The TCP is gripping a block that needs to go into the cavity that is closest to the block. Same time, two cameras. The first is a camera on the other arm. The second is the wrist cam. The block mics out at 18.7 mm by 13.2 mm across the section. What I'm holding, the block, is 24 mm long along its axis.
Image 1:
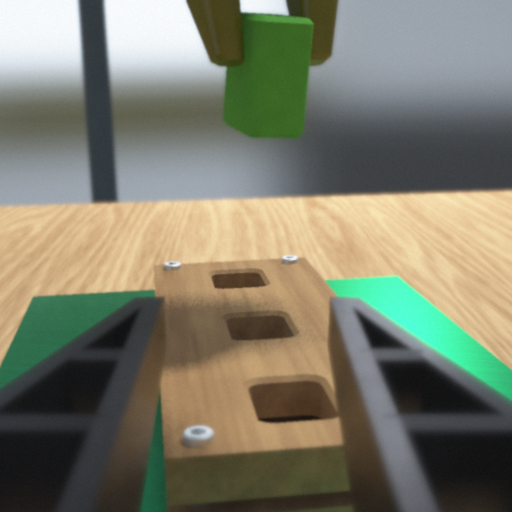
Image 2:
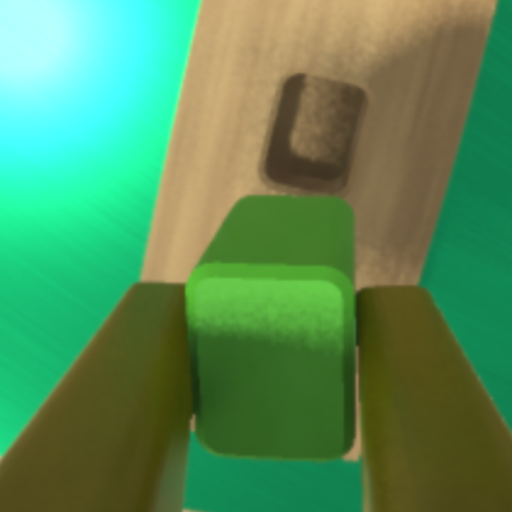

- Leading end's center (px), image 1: (261,130)
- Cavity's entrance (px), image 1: (259,324)
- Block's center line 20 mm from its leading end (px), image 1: (269,36)
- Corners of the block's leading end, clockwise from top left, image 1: (224,123), (270,124), (300,138), (251,138)
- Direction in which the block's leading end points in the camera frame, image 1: [-0.07, 0.94, 0.33]
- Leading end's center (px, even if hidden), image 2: (293,274)
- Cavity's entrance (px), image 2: (315,137)
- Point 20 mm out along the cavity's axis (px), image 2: (317,178)
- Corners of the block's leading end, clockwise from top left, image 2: (239,200), (346,202), (347,342), (244,339)
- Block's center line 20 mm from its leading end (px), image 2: (275,351)
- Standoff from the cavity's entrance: 43 mm
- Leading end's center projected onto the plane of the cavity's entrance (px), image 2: (298,154)
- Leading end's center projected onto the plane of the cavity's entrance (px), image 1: (265,319)

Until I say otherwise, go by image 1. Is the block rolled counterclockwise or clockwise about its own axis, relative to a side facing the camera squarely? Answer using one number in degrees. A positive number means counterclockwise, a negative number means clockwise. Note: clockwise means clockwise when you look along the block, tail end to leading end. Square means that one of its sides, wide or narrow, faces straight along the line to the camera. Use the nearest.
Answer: 22

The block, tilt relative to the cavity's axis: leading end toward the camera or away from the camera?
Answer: Away

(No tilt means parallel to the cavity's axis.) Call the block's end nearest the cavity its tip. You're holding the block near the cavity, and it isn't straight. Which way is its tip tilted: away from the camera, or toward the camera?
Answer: away

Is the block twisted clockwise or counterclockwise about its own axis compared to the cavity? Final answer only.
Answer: Counterclockwise

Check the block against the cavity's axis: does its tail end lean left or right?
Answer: Right

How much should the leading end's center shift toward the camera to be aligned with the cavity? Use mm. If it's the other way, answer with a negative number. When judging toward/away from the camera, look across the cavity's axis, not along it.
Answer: 4

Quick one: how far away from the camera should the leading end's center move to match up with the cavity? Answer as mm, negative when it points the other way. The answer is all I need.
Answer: -4
